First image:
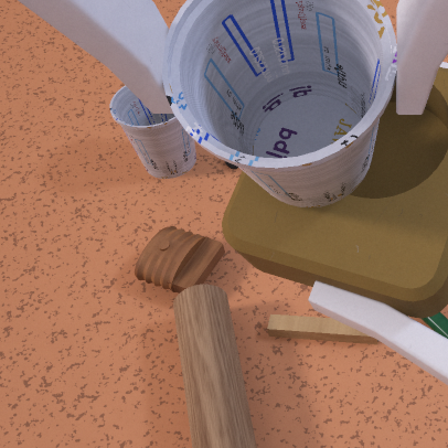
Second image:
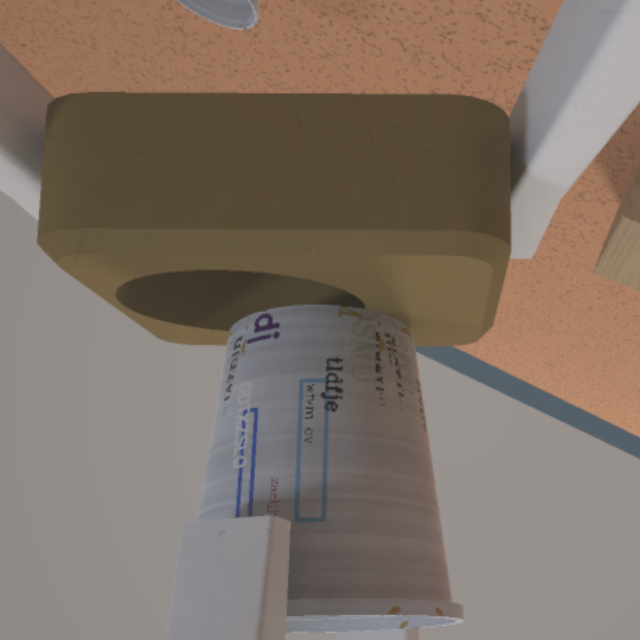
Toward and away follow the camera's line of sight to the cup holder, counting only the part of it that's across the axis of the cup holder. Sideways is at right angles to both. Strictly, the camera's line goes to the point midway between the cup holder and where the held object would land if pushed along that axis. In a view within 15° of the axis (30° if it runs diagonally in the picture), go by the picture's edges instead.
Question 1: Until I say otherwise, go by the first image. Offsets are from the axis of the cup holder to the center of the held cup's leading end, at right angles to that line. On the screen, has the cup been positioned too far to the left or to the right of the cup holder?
It has been positioned too far to the left.
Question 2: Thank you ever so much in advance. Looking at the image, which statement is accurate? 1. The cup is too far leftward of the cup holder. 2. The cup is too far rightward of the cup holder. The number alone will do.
1
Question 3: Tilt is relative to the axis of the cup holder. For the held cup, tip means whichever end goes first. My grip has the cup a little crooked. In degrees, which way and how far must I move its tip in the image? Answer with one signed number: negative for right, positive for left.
-5°
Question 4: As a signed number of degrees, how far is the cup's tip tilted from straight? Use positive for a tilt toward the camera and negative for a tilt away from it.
-7°
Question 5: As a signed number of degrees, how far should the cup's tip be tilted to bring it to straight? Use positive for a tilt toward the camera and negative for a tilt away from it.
+7°
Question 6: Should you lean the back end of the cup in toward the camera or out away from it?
away
